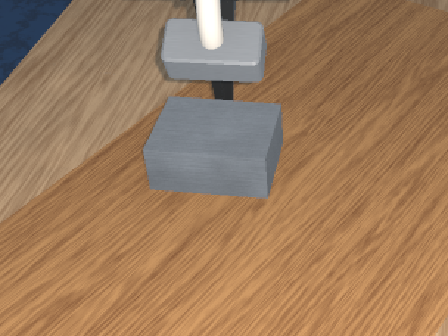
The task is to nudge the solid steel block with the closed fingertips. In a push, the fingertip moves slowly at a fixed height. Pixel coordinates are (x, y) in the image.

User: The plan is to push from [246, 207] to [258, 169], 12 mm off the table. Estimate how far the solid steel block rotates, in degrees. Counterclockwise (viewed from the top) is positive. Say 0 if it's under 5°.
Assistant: 17
